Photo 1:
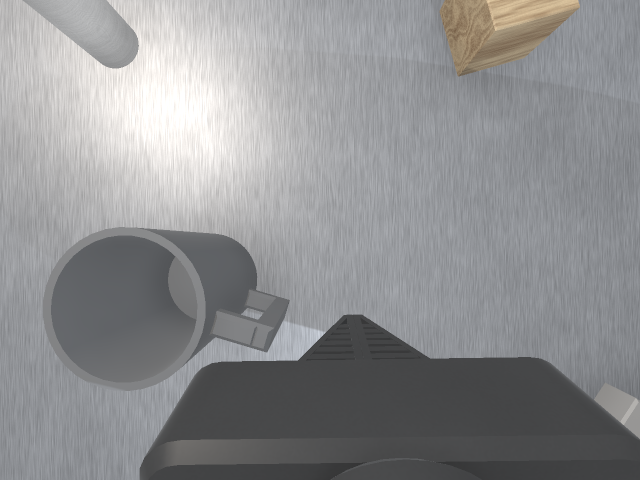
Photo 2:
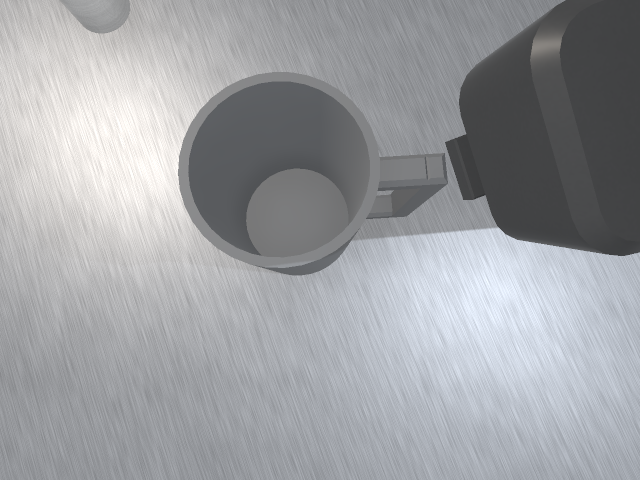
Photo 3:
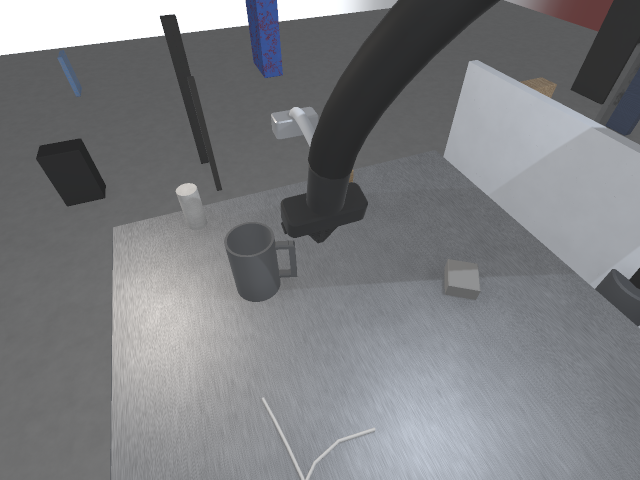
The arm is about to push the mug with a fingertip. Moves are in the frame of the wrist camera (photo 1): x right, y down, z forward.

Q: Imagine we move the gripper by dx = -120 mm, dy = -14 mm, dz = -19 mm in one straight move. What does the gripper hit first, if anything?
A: The mug
